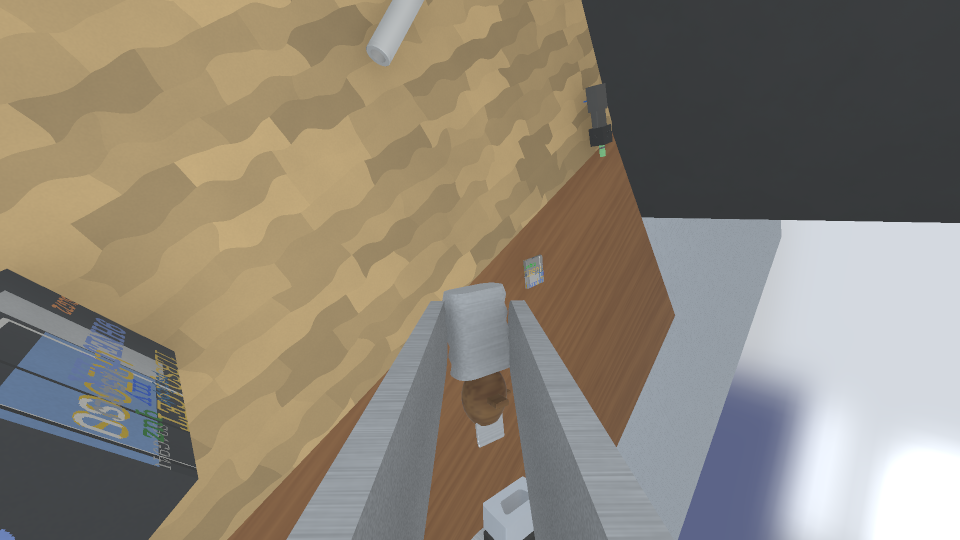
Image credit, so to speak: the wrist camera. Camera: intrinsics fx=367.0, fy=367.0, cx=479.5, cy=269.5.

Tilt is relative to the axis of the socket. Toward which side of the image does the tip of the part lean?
Right

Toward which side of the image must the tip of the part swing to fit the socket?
Left

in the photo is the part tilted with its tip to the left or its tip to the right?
right

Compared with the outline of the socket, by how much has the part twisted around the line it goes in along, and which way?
Clockwise, 7°.

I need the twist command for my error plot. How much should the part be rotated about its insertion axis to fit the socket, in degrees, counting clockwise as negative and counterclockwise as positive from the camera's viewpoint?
7°

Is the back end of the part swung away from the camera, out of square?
Yes

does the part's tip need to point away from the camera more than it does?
yes

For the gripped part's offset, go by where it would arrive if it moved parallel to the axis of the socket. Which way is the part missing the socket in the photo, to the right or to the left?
It's missing it to the left.

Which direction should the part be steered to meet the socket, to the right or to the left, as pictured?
It should be steered to the right.

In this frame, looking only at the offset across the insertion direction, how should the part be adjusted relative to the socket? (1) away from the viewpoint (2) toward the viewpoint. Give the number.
2

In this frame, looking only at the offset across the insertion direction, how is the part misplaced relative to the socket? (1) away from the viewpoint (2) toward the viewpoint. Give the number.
1

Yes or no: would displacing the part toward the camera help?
Yes
